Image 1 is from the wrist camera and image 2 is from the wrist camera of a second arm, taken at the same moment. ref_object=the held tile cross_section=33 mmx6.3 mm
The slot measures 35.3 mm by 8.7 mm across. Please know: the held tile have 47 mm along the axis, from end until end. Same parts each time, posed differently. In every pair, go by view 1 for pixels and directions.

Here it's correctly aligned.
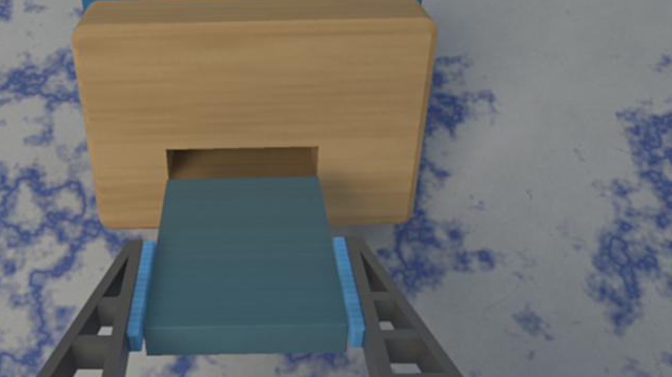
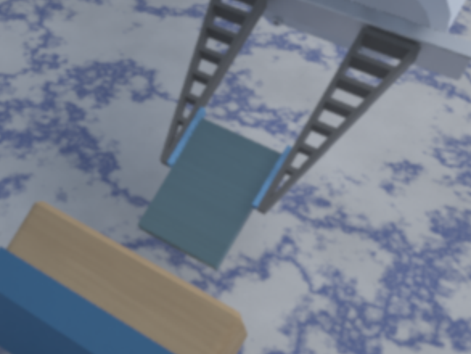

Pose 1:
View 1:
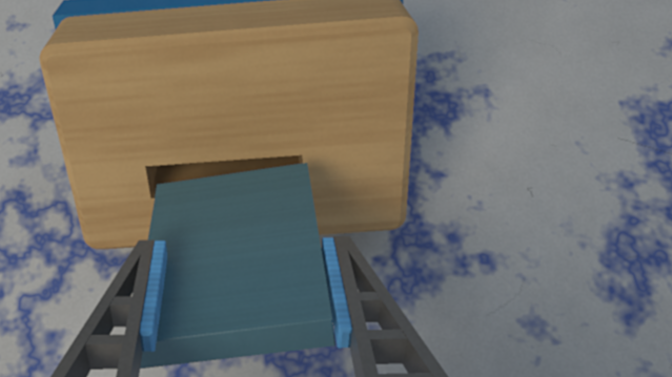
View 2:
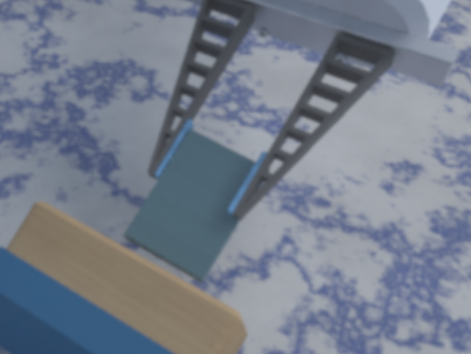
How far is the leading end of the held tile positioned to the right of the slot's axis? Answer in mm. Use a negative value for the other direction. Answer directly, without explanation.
+2

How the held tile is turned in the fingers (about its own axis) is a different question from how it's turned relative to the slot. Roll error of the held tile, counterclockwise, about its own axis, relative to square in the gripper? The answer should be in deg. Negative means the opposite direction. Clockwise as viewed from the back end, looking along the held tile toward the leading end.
+9
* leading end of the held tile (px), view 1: x=233, y=185

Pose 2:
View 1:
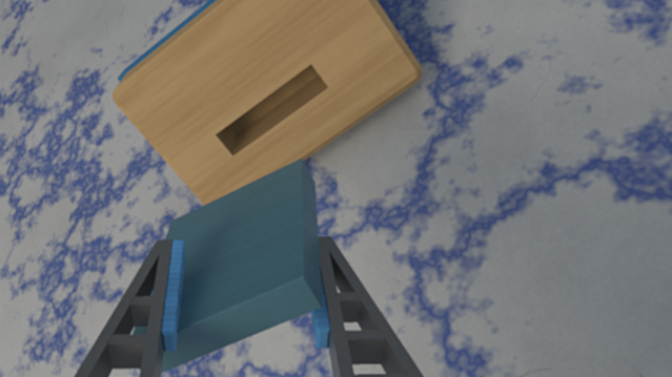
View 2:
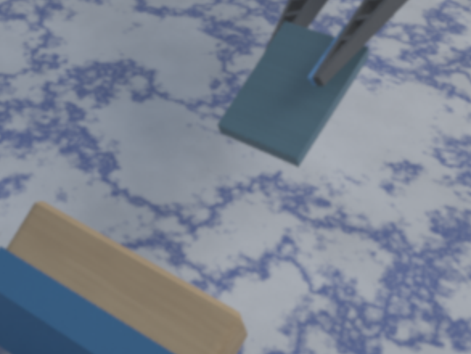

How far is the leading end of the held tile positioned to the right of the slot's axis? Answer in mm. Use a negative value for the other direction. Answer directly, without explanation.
-6

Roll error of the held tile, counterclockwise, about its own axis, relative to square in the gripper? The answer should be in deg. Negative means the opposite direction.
+28
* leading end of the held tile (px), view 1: x=241, y=201

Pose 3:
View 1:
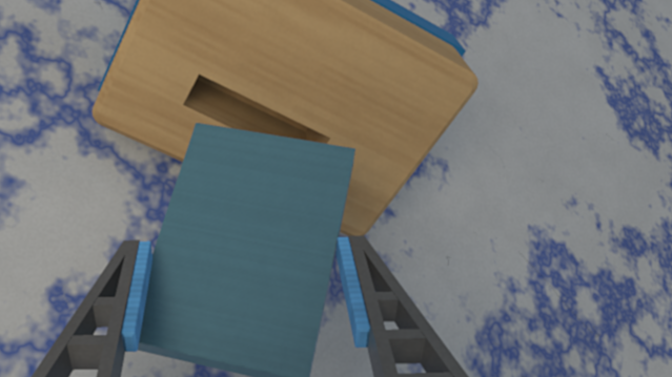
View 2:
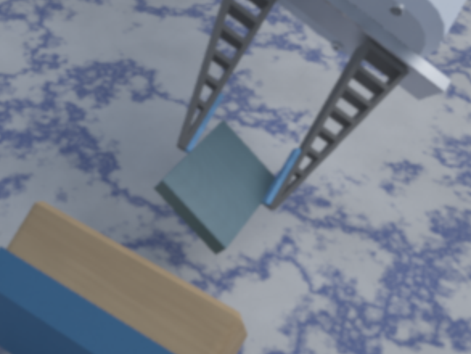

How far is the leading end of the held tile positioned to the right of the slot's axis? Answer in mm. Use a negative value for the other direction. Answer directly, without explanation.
+3

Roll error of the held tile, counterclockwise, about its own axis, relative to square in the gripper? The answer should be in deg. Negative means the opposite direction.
+4
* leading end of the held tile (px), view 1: x=274, y=143

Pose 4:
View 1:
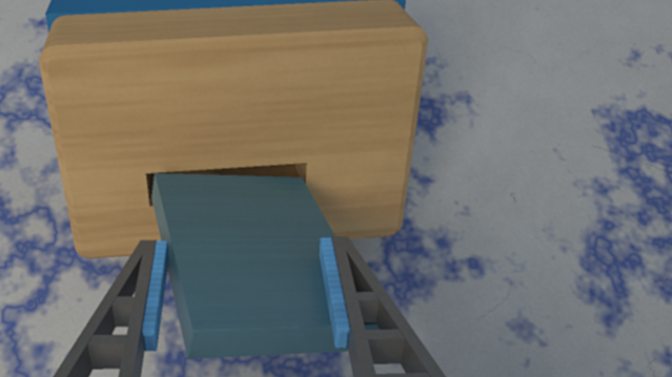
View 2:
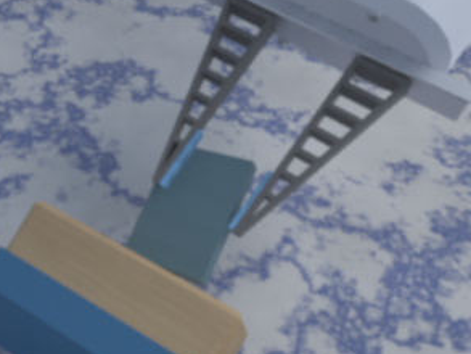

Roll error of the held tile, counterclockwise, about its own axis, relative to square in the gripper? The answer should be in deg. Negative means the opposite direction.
-11
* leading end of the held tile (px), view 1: x=228, y=187
